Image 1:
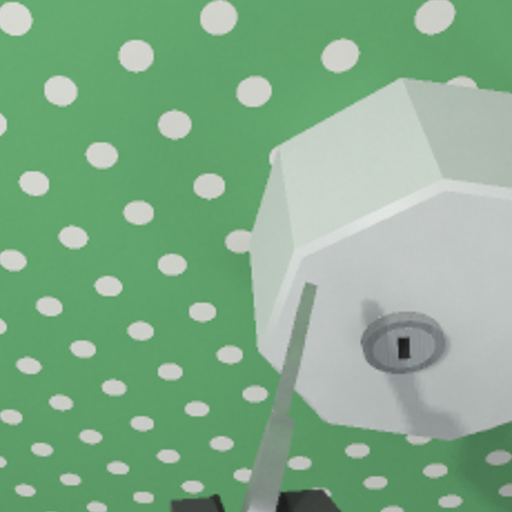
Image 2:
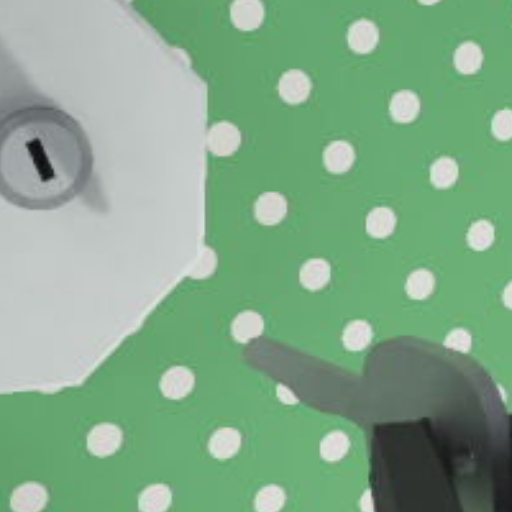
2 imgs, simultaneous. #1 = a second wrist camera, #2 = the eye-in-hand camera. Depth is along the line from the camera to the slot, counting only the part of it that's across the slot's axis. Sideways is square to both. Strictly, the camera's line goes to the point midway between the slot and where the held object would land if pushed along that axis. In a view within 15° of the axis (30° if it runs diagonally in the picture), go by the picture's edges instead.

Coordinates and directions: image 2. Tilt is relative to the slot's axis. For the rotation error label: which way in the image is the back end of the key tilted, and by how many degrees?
Right, 15°

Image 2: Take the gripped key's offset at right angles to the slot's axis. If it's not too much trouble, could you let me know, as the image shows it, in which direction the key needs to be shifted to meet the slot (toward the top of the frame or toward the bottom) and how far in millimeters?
Toward the top of the frame, 31.0 mm

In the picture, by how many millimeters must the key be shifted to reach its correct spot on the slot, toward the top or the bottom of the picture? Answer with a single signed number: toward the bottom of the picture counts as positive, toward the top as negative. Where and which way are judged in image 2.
-31.0 mm

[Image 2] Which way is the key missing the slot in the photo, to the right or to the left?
It's missing it to the right.

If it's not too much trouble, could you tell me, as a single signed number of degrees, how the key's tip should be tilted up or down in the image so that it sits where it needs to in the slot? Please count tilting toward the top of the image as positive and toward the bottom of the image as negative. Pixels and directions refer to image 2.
+6°

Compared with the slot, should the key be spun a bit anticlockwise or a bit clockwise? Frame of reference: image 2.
anticlockwise

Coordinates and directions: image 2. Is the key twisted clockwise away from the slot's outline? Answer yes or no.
Yes
